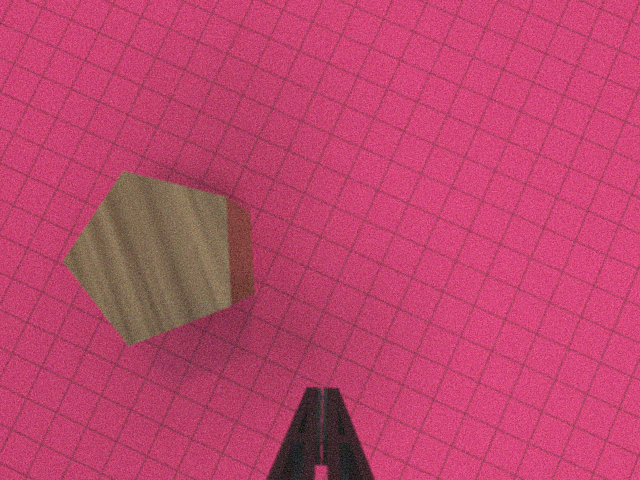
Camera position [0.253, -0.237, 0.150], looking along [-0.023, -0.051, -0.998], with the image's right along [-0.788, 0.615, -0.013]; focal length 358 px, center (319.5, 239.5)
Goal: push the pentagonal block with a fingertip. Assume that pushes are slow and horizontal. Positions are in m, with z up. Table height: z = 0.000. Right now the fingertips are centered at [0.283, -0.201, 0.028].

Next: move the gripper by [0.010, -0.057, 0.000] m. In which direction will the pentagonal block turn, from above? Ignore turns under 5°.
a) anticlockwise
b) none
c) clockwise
b
